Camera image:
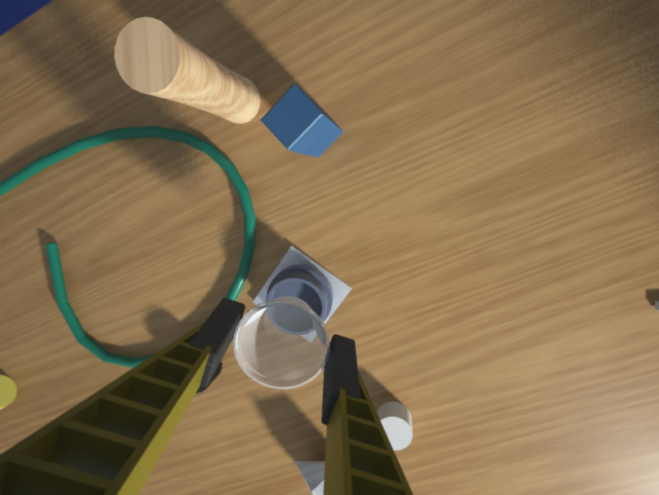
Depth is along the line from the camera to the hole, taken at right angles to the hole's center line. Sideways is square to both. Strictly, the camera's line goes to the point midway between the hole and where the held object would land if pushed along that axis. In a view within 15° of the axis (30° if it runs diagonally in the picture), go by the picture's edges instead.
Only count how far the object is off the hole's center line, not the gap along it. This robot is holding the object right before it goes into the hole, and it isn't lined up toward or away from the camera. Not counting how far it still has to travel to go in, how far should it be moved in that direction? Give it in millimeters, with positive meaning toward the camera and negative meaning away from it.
-5 mm
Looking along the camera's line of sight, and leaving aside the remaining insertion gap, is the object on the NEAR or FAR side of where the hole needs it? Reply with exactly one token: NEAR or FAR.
NEAR
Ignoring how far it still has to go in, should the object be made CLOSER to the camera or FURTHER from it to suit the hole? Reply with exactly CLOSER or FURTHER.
FURTHER
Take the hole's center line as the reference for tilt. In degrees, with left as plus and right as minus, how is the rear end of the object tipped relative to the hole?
-5.0°
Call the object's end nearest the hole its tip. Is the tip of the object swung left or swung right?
It's swung left.
